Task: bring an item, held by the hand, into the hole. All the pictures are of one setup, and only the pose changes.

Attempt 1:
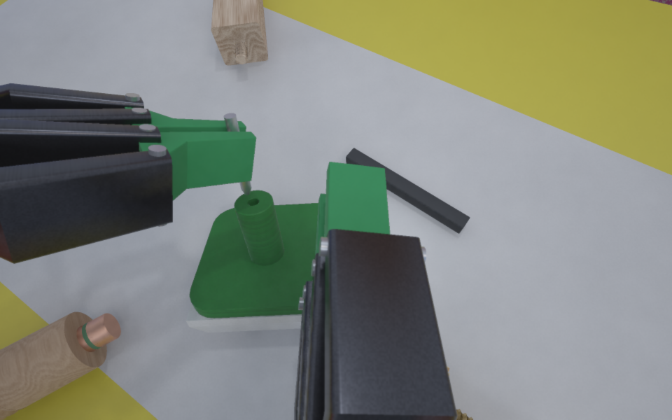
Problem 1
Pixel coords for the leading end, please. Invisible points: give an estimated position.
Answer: (247, 193)

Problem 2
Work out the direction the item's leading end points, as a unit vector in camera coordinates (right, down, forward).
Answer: [0.02, 0.75, 0.66]

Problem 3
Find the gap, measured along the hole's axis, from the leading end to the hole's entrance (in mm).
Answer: 2.7

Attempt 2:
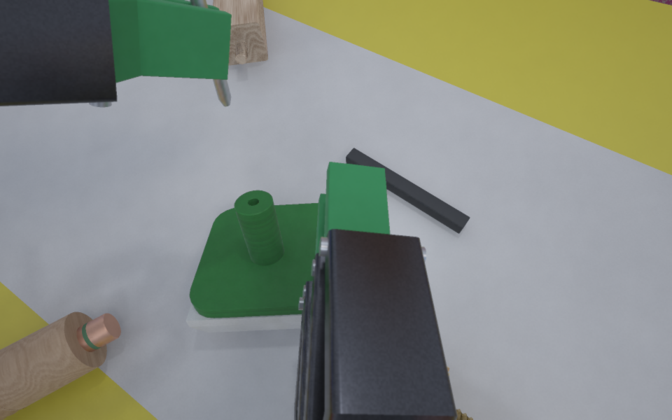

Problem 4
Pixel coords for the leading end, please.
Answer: (226, 105)

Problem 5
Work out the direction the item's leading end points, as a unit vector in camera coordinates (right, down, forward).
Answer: [0.06, 0.75, 0.66]

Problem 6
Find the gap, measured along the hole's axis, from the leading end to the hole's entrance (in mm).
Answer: 43.4
